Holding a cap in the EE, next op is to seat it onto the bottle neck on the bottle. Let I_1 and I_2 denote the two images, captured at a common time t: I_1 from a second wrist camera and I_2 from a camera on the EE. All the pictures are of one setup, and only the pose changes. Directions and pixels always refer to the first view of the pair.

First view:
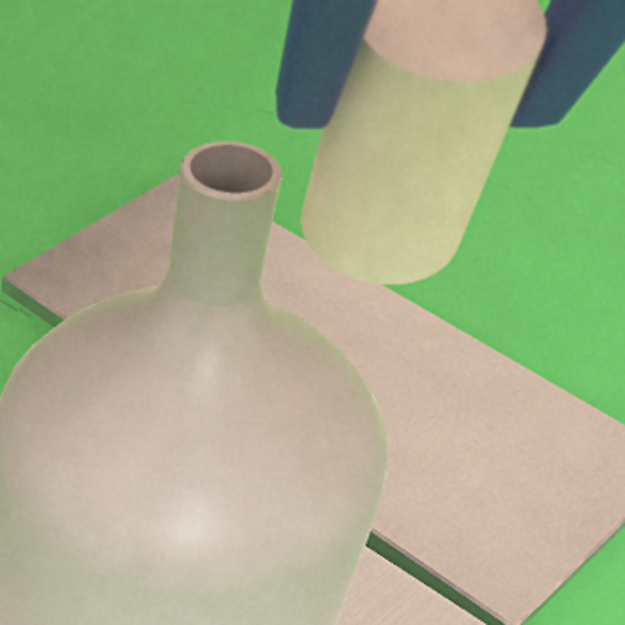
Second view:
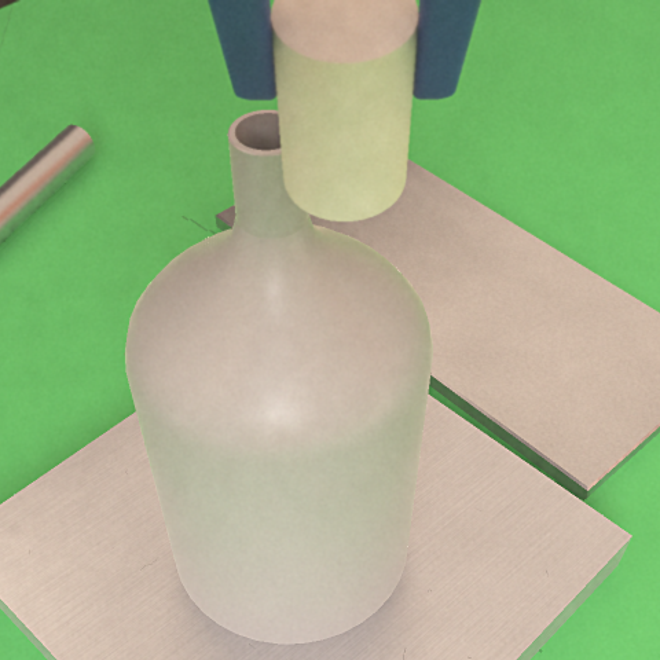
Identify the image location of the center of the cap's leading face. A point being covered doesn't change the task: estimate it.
[379, 227]
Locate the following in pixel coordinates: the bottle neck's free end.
[231, 168]
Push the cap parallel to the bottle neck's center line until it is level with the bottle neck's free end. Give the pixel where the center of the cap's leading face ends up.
[360, 294]

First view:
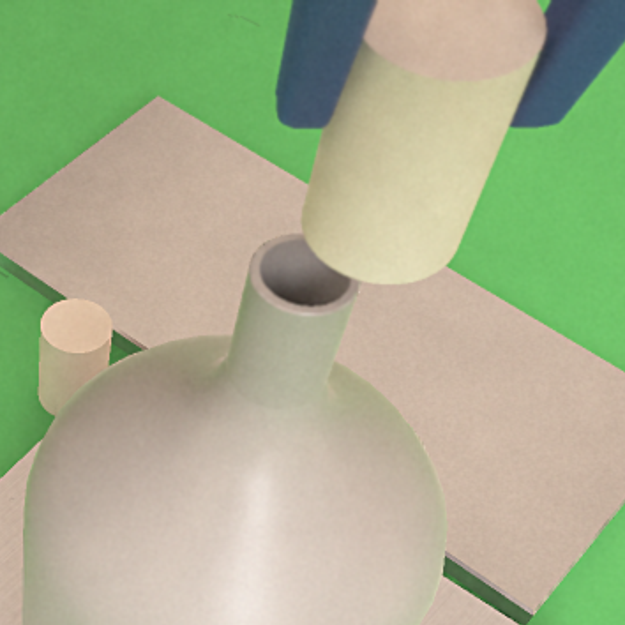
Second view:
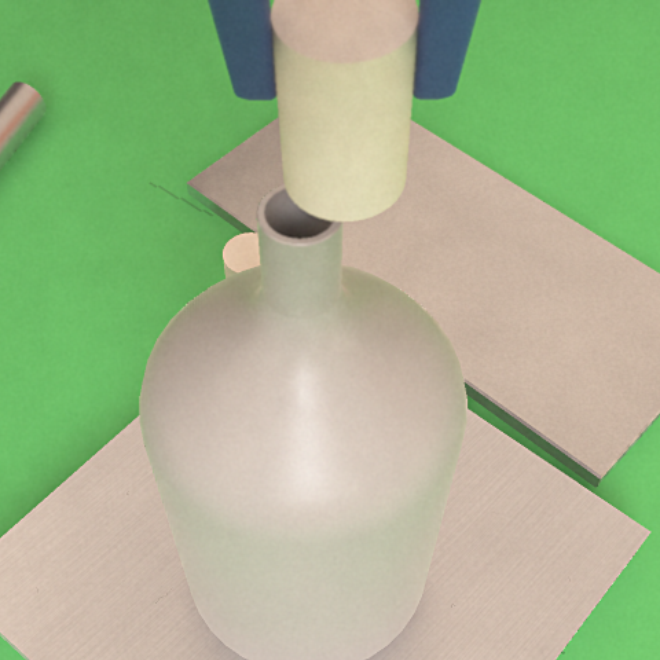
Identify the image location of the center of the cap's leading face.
[379, 227]
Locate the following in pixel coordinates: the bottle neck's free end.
[305, 272]
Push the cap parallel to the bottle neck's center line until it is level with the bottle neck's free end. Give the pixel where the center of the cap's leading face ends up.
[361, 277]
